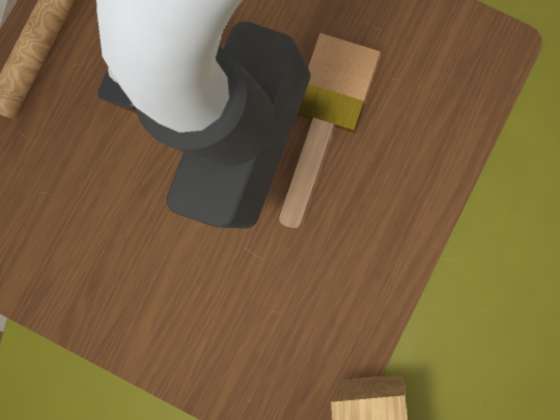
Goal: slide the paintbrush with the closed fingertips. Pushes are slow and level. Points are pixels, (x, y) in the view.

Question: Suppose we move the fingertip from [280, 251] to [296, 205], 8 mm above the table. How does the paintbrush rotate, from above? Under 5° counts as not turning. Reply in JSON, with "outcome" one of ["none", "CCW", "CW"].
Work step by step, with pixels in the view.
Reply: In the view, it goes mostly up.
The center of mass is at [326, 114].
The push's line passes through the center of mass.
Pushing up, through the center of mass, slides it with almost no turn.
Answer: {"outcome": "none"}
